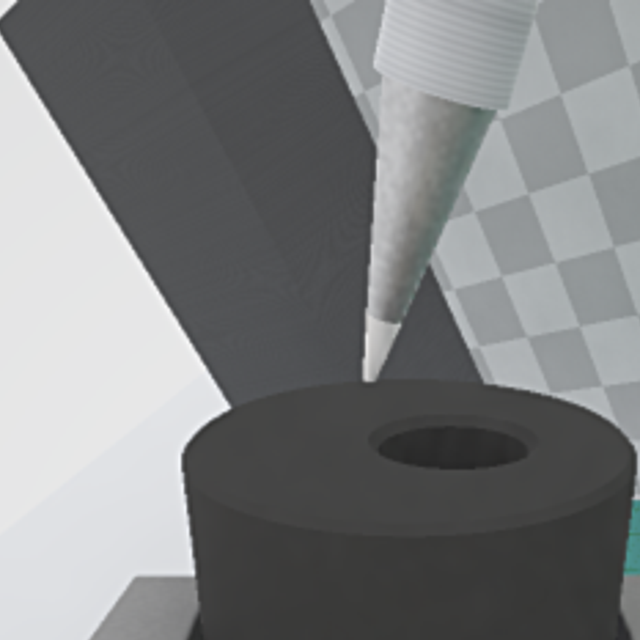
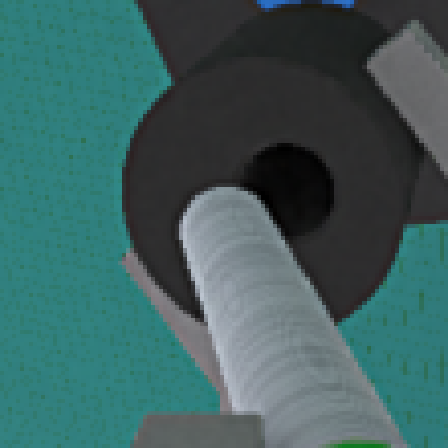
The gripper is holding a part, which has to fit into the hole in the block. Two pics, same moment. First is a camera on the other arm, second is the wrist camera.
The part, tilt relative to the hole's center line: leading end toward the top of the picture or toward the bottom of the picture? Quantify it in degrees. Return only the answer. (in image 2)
4 degrees down
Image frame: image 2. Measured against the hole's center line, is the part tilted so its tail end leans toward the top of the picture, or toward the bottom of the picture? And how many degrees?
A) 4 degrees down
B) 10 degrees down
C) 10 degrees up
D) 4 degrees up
D
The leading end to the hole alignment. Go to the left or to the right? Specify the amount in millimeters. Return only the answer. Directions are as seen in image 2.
11.5 mm right
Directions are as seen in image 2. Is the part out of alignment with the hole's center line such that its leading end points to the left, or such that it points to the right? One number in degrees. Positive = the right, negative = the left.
-16
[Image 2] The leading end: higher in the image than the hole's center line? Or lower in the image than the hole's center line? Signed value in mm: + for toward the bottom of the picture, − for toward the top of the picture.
-0.5
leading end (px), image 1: [369, 379]
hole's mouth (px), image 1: [453, 439]
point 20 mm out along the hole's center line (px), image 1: [458, 224]
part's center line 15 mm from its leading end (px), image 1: [405, 234]
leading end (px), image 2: [209, 194]
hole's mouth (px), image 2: [286, 192]
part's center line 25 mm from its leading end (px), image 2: [224, 227]
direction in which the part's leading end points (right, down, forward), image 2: [-0.18, -0.38, 0.91]
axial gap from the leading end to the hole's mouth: 4.0 mm
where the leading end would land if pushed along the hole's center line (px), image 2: [214, 188]
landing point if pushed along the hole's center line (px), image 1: [370, 417]
